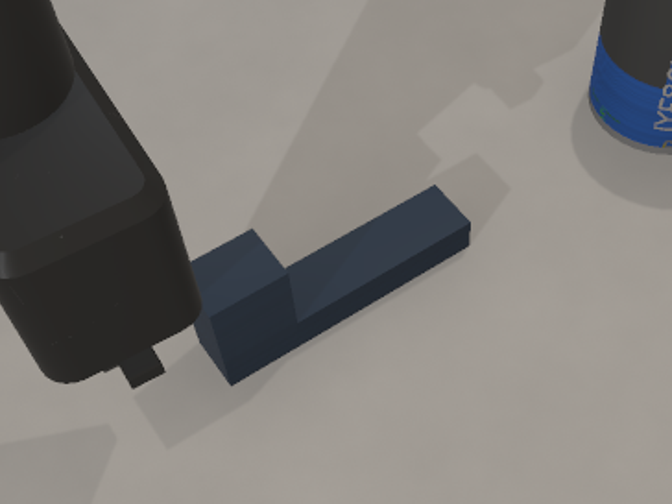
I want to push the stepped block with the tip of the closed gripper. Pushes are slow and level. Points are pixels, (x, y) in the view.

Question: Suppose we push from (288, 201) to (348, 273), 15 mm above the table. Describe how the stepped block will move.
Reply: It slides, and turns clockwise by about 25° (seen from above).
